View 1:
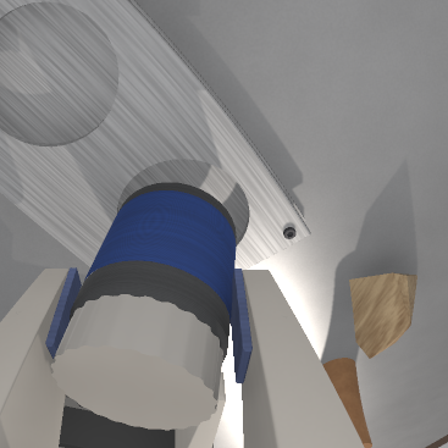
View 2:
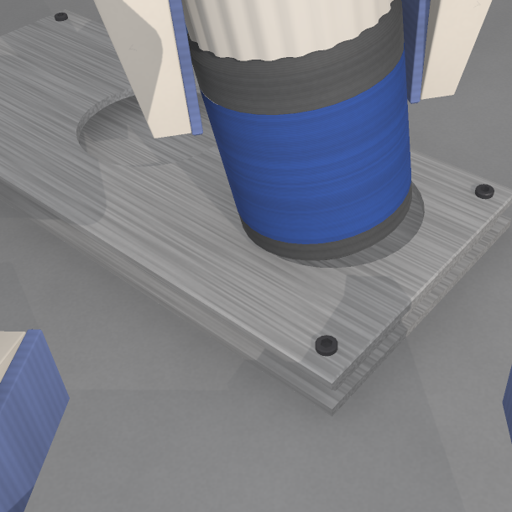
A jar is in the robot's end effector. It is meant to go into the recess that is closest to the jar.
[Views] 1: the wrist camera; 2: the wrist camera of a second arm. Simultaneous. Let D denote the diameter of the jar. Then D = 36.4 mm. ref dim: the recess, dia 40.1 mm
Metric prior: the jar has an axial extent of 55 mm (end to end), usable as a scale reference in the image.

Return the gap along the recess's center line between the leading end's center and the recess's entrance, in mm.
2 mm
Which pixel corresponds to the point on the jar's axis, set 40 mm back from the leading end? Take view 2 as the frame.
(292, 21)
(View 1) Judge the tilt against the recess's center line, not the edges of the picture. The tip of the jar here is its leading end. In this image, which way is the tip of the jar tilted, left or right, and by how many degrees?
Right, 8 degrees
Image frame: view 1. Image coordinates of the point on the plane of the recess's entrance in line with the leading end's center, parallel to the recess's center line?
(176, 227)
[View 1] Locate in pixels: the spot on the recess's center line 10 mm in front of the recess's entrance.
(182, 239)
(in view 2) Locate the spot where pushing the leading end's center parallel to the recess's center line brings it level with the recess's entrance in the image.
(326, 215)
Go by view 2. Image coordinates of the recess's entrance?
(332, 205)
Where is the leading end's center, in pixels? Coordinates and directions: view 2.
(326, 207)
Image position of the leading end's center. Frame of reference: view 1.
(176, 231)
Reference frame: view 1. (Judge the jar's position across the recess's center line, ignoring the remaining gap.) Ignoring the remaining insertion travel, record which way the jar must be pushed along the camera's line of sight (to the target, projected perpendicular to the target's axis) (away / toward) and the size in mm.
Toward, 3 mm
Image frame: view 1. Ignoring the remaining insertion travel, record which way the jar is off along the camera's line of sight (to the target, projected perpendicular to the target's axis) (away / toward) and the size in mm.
Away, 3 mm
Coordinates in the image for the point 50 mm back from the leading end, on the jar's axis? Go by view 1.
(136, 376)
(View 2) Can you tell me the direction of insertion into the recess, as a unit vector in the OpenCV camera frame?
[0.02, 0.67, 0.74]
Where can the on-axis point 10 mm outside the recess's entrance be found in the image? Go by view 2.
(332, 166)
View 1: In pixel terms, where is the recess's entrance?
(183, 218)
